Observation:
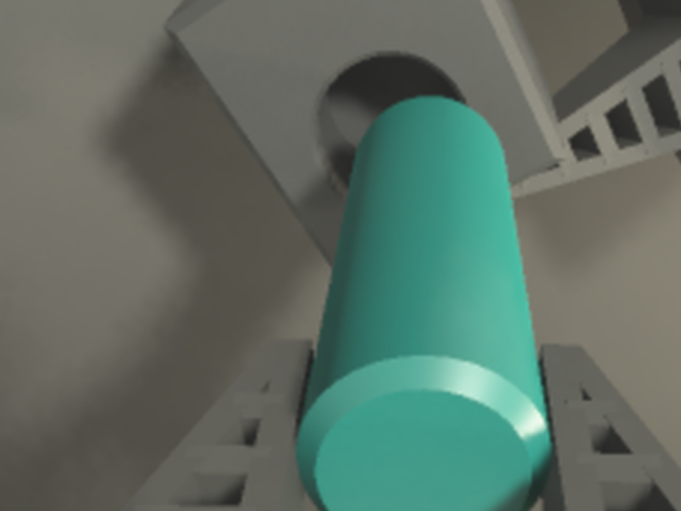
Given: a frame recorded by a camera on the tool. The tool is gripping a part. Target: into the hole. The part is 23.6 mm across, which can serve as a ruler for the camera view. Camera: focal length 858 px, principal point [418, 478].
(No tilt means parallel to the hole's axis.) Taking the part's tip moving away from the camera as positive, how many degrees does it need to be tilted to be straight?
-2°

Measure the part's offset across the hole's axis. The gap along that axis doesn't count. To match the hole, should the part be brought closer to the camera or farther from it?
Closer

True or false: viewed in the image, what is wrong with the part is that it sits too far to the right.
True
